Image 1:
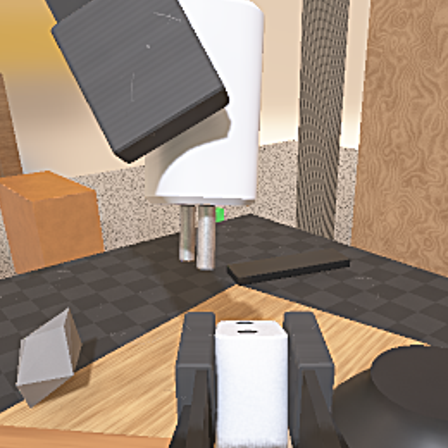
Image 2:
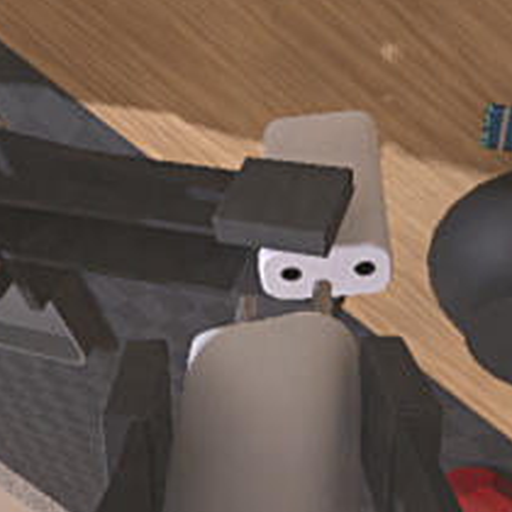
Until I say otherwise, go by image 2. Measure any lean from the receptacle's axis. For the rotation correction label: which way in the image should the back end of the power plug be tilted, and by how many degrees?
Right, 5°

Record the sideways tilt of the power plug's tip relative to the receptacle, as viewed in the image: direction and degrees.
Right, 5°

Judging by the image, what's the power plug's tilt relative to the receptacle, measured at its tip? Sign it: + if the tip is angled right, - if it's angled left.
5°

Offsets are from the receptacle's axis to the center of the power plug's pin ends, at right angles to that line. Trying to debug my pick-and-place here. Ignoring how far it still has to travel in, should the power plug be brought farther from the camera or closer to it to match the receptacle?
Farther

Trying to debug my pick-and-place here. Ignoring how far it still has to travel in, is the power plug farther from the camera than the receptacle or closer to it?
Closer

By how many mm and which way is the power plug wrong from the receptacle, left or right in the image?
10.6 mm left

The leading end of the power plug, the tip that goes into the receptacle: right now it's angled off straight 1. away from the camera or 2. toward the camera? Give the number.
2

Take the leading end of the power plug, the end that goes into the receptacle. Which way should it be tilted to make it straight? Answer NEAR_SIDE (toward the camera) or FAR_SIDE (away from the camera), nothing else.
FAR_SIDE

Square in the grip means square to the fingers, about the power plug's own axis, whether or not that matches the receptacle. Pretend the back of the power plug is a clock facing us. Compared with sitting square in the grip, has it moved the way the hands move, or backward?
It has moved backward, 28°.

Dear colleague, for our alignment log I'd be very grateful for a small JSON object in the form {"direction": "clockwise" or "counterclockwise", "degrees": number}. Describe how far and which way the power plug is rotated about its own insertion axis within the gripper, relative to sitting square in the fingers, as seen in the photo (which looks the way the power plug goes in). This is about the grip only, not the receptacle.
{"direction": "counterclockwise", "degrees": 28}

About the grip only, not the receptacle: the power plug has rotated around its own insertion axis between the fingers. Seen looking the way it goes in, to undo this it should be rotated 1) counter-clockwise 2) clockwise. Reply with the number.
2

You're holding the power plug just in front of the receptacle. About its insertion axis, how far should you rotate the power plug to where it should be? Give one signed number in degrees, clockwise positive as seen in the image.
+18°

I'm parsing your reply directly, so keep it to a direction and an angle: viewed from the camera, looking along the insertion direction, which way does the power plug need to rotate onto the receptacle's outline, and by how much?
clockwise 18°
